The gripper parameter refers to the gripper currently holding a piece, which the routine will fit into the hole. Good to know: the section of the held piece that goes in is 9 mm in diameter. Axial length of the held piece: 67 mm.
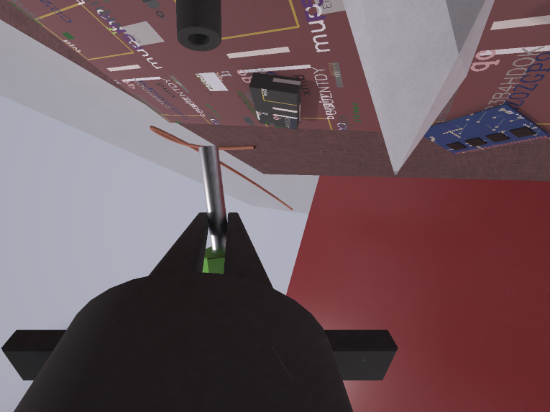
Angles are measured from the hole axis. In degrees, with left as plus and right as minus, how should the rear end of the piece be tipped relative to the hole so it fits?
+7°
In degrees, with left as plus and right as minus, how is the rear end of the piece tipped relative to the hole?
-7°
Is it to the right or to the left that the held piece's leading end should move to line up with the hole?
left
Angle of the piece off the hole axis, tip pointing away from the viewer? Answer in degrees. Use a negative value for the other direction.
-1
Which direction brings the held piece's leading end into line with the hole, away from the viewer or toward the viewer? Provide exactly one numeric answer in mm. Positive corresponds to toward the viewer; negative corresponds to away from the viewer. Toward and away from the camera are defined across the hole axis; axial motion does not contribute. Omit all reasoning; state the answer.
+4
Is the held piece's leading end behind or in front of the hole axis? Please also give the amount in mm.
behind, 4 mm
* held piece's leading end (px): [208, 147]
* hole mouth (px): [199, 40]
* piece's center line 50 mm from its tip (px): [221, 251]
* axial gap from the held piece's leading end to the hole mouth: 43 mm
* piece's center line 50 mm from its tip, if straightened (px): [209, 253]
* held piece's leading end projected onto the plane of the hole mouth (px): [206, 45]
